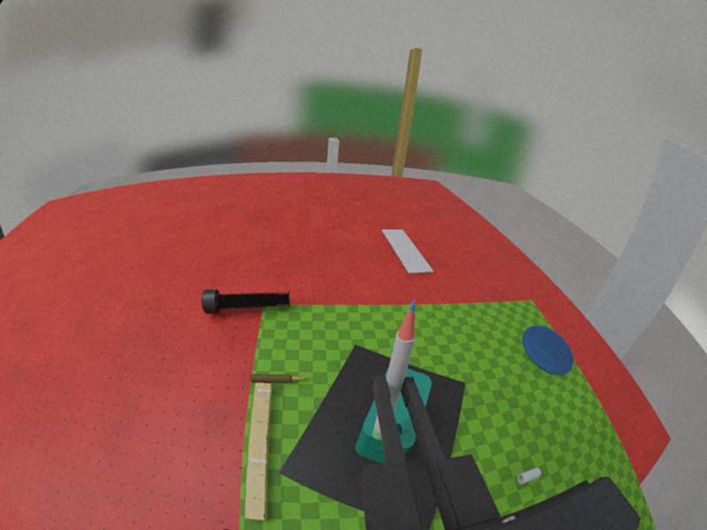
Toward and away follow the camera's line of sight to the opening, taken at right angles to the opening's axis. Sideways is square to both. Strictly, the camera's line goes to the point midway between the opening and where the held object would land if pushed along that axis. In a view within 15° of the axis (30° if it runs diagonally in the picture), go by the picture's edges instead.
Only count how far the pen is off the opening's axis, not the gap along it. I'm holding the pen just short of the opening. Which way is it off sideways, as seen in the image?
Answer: Left.
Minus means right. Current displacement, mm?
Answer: 8.2 mm
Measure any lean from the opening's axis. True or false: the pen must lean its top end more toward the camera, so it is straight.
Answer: True
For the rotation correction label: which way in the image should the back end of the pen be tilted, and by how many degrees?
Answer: Right, 6°
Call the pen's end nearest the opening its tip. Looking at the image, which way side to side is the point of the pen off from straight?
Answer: Right
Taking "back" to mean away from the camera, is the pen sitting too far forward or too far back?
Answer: too far forward
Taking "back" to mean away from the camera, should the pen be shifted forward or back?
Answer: back
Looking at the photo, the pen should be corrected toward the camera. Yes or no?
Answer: No
